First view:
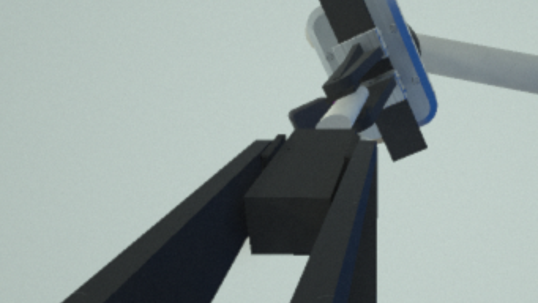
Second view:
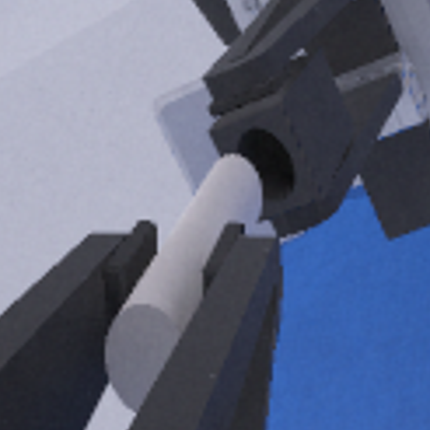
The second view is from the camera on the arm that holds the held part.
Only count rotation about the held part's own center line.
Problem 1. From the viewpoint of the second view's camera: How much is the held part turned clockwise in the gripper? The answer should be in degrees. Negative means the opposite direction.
0
